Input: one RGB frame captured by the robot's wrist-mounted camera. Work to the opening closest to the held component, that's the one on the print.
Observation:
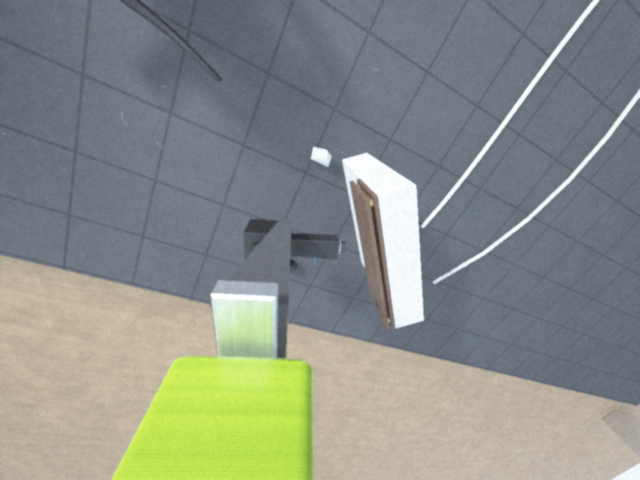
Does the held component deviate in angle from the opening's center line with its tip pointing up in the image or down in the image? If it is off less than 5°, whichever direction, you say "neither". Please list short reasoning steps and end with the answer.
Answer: Tip at (345, 247)
50 mm back along its center line: (274, 243)
If it were straight, that would be at (277, 266)
The difference has a component of 22.9 px up in the image
At about 1.41 px/mm, that's 22.9 / 1.41 = 16.2 mm
Its back end leans asin(16.2 / 50) = 19° that way, so its tip points down in the image
Final answer: Down

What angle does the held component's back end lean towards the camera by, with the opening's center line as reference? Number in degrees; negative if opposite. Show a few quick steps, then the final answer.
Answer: If it were straight, the held component would be seen about 85° from end-on
It's seen about 81° from end-on
Its back end leans 85 - 81 = 4° towards the camera, so its tip points away from the camera
Final answer: 4
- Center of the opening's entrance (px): (366, 242)
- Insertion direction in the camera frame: [0.96, -0.27, 0.01]
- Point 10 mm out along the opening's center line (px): (353, 246)
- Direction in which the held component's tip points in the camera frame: [1.00, 0.06, 0.07]
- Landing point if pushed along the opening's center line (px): (366, 241)
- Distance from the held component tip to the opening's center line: 3.1 mm
